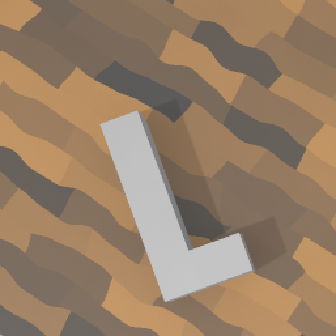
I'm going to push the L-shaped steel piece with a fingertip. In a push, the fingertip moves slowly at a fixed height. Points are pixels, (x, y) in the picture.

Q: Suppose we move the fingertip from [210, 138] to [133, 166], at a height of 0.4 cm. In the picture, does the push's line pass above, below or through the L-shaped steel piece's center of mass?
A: Above it

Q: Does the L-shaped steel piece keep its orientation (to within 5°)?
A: No.
